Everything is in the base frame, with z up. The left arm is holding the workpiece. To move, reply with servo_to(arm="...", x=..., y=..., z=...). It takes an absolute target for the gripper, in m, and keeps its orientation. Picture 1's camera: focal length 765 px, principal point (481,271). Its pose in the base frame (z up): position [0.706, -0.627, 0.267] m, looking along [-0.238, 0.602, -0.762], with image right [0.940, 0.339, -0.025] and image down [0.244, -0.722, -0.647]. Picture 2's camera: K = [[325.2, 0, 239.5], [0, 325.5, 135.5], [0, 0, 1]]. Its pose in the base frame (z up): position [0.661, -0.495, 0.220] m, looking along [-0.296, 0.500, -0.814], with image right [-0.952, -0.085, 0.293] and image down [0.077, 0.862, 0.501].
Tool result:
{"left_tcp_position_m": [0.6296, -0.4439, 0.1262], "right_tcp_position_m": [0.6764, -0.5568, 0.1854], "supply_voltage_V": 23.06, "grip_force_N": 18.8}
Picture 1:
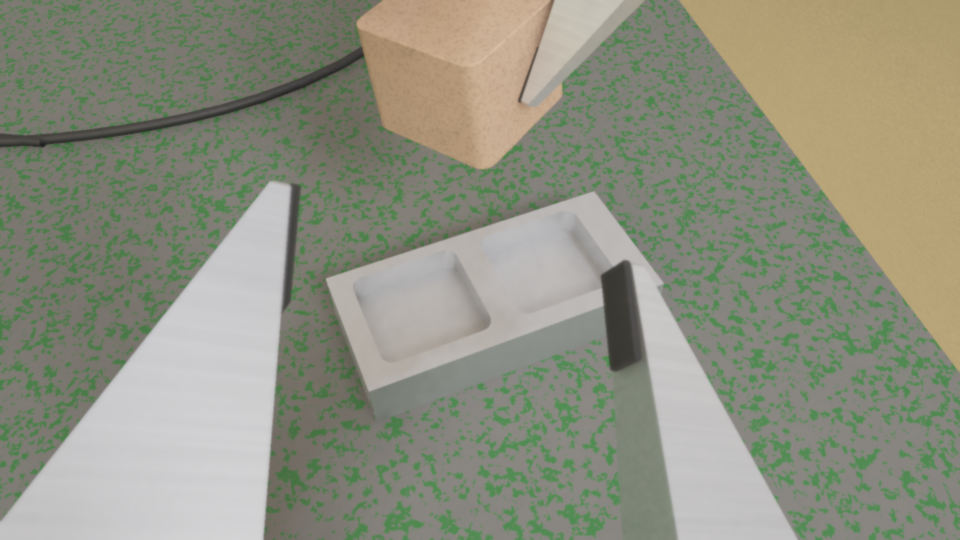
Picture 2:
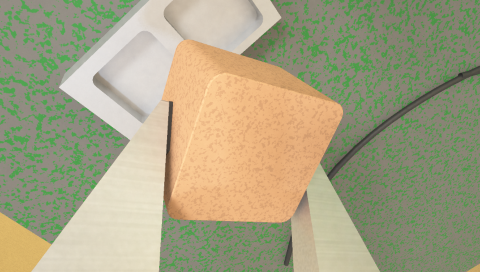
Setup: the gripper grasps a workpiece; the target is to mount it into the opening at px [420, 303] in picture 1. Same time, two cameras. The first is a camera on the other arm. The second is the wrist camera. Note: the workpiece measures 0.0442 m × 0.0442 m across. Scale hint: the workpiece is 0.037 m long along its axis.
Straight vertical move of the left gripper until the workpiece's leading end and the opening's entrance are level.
servo_to(arm="left", x=0.6296, y=-0.4439, z=0.0367)
